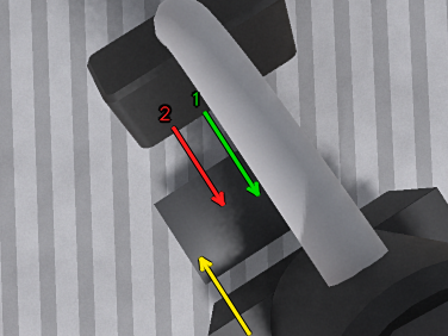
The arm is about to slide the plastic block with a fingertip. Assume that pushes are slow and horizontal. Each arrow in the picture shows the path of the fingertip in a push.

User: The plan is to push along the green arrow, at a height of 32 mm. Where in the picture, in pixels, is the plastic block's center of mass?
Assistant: (227, 212)

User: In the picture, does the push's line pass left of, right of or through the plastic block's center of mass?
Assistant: Right of it

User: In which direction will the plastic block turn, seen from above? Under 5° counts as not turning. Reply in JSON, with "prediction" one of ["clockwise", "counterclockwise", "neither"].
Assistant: {"prediction": "clockwise"}
